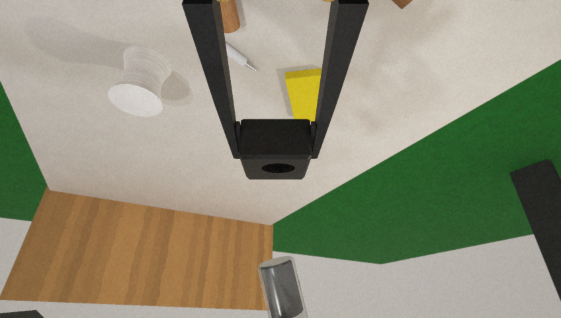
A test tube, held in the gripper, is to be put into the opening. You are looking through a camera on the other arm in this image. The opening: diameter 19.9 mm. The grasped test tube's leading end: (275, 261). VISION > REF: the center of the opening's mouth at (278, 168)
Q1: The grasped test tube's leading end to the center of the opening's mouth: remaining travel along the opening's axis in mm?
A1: 51.5 mm
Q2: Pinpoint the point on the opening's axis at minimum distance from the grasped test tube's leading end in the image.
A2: (278, 261)
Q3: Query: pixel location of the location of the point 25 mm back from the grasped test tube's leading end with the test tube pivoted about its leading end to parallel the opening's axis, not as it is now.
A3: (275, 316)
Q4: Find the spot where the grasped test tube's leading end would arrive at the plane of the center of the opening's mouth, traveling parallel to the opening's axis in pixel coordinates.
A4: (275, 164)
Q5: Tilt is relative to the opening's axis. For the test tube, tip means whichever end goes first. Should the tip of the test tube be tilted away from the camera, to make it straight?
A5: Yes
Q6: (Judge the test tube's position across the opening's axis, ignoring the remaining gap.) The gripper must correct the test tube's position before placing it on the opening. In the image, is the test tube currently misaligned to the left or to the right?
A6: To the left
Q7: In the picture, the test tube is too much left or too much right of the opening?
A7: Too much left
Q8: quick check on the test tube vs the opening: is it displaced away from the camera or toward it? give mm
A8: toward the camera, 7.8 mm
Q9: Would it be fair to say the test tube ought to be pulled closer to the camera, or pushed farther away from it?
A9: pushed
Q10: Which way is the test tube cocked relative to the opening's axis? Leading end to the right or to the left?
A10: Left
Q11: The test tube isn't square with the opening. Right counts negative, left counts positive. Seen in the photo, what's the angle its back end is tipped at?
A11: -14°
